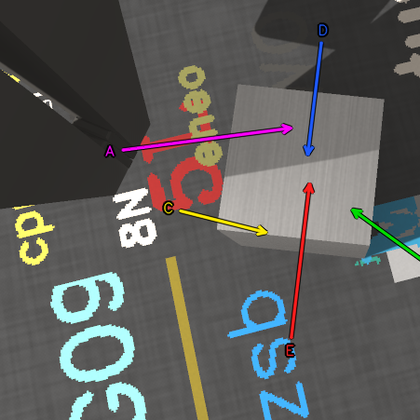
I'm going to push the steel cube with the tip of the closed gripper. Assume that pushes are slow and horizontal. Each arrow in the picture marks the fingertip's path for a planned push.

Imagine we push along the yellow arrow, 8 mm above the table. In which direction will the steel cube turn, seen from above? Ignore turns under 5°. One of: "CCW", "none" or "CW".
CCW
